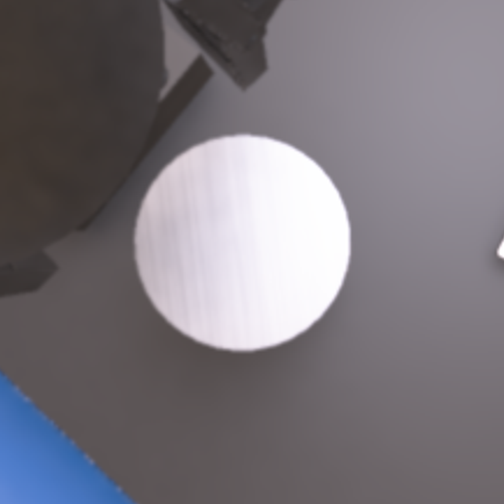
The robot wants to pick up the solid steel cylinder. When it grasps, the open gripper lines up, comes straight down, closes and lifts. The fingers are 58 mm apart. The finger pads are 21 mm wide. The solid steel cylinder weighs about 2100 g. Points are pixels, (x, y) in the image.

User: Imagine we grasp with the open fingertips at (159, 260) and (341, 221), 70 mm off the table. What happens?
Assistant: A finger hits the solid steel cylinder on the way in.
